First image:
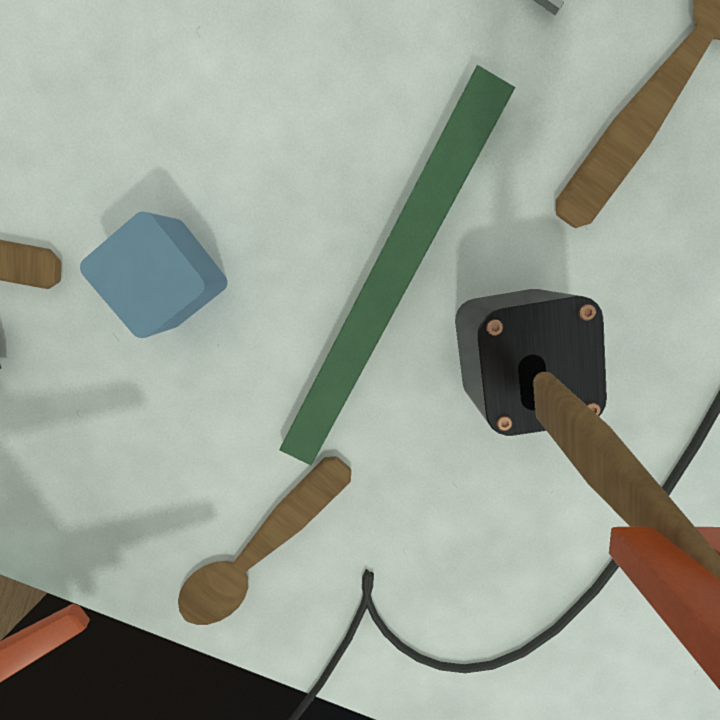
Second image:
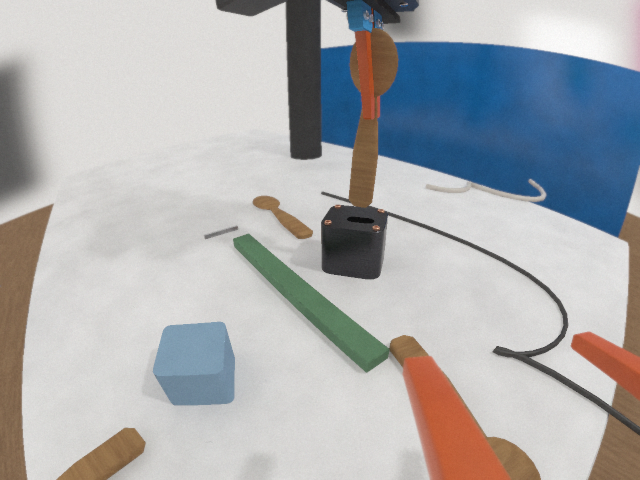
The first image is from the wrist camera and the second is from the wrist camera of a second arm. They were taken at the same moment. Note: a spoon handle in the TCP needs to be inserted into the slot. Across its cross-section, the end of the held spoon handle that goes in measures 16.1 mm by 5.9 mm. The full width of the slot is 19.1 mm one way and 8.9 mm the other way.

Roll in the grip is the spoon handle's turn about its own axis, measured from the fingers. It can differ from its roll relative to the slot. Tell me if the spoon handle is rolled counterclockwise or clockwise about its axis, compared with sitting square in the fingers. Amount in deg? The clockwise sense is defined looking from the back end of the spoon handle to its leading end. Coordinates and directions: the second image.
11° counterclockwise
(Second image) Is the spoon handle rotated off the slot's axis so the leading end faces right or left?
left
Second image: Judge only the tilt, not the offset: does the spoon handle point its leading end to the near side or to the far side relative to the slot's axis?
far side
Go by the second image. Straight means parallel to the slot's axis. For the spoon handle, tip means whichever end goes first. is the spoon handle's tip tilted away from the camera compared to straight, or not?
yes
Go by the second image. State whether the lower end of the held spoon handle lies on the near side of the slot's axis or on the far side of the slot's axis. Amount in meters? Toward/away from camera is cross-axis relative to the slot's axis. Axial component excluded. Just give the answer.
0.002 m to the near side
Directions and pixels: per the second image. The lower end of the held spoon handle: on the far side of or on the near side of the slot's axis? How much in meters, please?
0.002 m to the near side
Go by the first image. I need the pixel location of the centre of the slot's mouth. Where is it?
(533, 382)
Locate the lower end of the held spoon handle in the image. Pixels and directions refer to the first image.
(540, 392)
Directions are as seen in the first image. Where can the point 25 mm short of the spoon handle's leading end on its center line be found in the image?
(576, 431)
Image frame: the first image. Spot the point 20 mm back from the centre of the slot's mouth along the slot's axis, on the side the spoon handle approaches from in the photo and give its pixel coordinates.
(560, 402)
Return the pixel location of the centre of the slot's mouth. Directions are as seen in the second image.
(360, 220)
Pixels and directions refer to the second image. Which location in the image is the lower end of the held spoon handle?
(359, 205)
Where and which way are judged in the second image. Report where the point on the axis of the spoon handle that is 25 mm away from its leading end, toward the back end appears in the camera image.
(363, 170)
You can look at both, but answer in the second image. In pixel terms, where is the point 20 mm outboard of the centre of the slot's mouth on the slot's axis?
(361, 192)
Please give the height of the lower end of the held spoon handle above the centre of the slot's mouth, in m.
0.011
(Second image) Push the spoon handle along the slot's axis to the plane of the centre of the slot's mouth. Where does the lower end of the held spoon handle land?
(359, 221)
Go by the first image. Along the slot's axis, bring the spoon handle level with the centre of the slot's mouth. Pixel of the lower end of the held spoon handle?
(526, 381)
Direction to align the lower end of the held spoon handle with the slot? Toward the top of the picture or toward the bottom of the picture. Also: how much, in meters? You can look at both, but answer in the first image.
0.000 m
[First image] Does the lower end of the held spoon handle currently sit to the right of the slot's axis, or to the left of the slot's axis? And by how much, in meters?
0.002 m left
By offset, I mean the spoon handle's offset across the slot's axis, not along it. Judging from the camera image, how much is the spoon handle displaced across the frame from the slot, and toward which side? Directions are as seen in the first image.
2 mm toward the left
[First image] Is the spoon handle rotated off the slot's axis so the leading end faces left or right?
right
